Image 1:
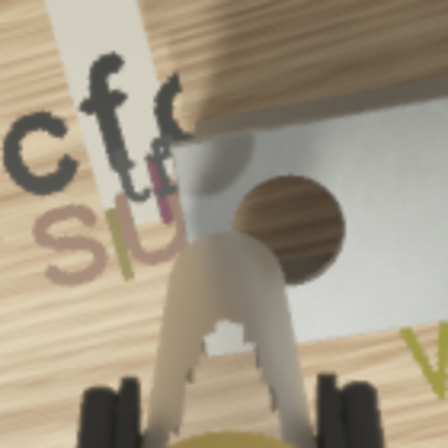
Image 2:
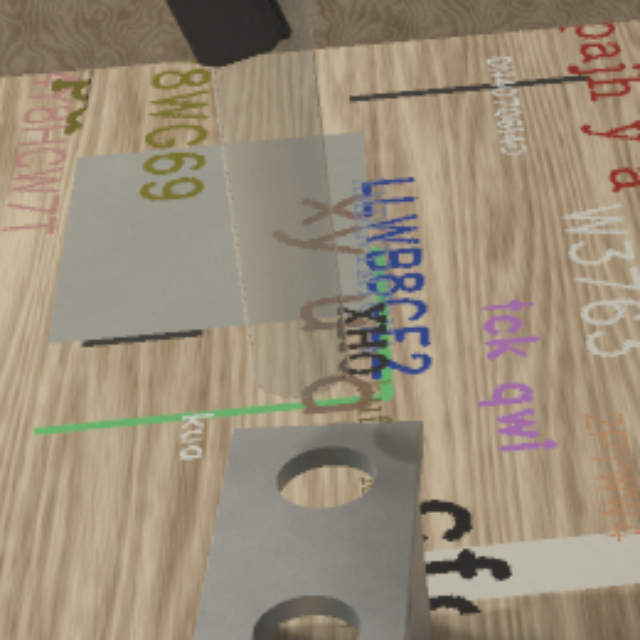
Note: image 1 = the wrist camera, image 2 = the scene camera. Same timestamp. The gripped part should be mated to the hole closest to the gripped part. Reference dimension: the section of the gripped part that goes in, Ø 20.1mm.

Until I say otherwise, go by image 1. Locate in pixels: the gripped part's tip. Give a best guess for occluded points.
(225, 287)

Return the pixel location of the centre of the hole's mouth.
(288, 231)

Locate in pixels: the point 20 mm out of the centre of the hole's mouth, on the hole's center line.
(293, 253)

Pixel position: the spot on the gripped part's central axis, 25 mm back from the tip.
(226, 323)

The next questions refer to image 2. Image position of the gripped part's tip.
(301, 372)

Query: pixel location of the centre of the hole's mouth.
(326, 476)

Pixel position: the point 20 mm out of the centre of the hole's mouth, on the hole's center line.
(316, 397)

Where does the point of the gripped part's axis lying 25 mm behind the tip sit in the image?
(289, 271)

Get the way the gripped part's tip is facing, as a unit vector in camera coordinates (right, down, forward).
[0.06, 0.87, 0.48]

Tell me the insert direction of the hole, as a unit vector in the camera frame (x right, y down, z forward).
[0.05, 0.87, 0.48]

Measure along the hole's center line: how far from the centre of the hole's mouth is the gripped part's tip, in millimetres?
17.8 mm

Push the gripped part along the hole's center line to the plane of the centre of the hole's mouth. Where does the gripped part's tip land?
(310, 441)

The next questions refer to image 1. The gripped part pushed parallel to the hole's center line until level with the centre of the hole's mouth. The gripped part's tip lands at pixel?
(225, 265)

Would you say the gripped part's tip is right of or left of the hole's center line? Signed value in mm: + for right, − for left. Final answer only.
-11.3

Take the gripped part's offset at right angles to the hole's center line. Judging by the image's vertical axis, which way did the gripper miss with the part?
Down

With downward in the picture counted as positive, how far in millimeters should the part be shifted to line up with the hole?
-6.7 mm

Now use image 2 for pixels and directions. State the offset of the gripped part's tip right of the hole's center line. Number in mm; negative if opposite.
-2.4

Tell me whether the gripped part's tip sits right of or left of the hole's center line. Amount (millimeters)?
2.4 mm left

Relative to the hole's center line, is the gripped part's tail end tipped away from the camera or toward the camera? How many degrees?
0.0°

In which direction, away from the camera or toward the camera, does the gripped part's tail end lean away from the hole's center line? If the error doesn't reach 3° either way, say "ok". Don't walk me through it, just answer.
ok
